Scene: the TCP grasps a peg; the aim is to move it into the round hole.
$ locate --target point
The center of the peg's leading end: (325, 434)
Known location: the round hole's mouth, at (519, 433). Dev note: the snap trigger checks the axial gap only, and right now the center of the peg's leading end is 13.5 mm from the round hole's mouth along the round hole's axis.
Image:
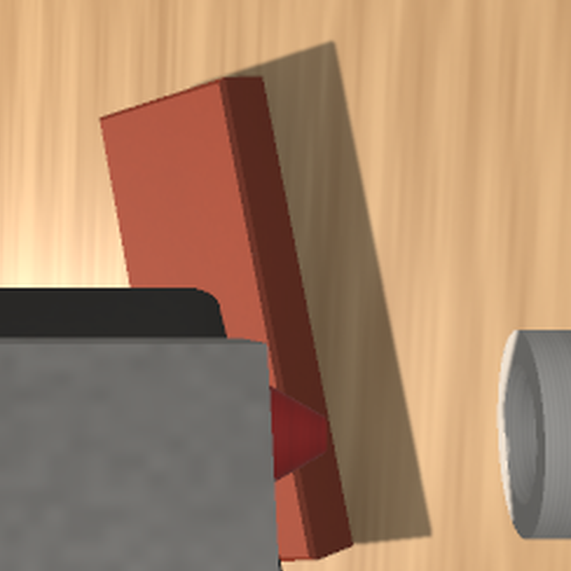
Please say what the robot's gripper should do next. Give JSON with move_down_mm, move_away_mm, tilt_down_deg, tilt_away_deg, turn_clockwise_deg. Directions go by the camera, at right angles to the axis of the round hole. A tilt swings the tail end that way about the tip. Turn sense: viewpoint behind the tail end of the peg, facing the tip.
{"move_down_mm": -0.1, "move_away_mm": 0.0, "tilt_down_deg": 0, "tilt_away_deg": 0, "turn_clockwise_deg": 0}
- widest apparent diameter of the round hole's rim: 116 px
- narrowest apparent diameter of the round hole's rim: 26 px
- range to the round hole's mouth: 11.0 cm
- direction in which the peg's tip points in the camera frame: [1.00, 0.00, 0.01]
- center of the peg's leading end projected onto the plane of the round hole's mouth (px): (519, 434)
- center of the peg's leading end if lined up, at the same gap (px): (325, 433)
